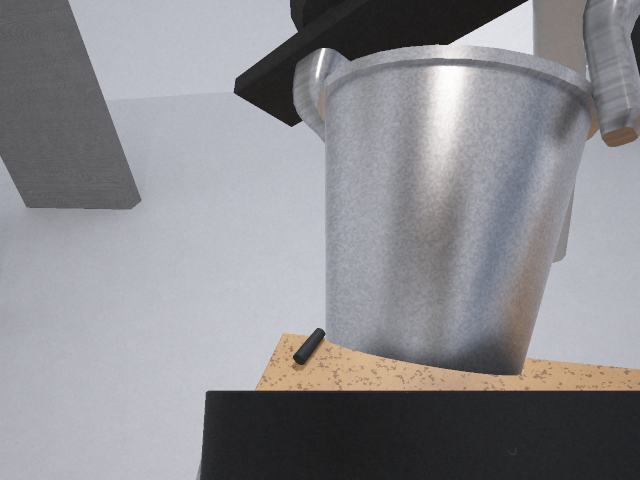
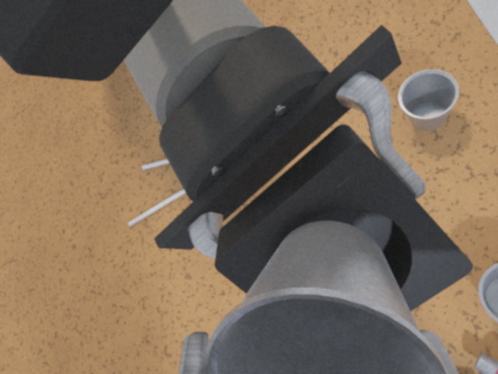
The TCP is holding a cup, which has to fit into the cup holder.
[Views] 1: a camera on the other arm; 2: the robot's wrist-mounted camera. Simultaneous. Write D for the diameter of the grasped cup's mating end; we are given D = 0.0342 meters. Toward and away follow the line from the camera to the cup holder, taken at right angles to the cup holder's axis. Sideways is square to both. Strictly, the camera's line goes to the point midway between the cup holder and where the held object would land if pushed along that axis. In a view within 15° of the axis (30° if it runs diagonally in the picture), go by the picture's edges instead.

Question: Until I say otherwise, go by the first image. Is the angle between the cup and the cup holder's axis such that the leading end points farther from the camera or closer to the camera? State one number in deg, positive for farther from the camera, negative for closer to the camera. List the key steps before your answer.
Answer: If it were straight, the cup would be seen about 94° from end-on
It's seen about 85° from end-on
Its back end leans 94 - 85 = 9° closer to the camera, so its leading end points farther from the camera
Answer: 9
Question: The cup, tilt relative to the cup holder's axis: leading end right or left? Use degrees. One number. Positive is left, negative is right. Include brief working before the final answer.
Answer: Leading end at [419, 353]
30 mm back along its center line: [440, 191]
If it were straight, that would be at [410, 198]
The difference has a component of 29.1 px right
At about 5.31 px/mm, that's 29.1 / 5.31 = 5.5 mm
Its back end leans asin(5.5 / 30) = 11° that way, so its leading end points left
Answer: 11
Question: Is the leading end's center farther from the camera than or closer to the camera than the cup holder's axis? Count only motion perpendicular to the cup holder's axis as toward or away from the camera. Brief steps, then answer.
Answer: The first image: leading end at [419, 353], cup holder at [404, 390]
The second image: leading end at [329, 269], cup holder at [344, 267]
Let g be the gap along the axis, d the offset away from the first image's camera, and s the offset to the right in the first image
s ≈ 3.1 mm
In the first image it looks 6.3 mm out along the axis: 1.0 g = 6.3
In the second image it looks -1.0 mm out along the axis: 0.63 g + 0.76 d + 0.16 s = -1.0
Solving: g = 6.3 mm, d = -7.2 mm
Answer: closer
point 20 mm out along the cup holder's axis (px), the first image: [399, 287]
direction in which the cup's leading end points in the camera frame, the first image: [-0.15, 0.98, -0.11]
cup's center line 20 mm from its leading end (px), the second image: [325, 312]
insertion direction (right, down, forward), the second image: [0.00, -0.42, 0.91]
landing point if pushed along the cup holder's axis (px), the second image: [325, 257]
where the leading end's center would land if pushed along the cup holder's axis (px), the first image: [421, 390]
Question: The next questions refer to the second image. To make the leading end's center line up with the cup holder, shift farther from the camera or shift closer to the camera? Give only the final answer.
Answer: farther
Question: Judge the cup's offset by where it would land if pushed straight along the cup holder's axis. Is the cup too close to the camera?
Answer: Yes.
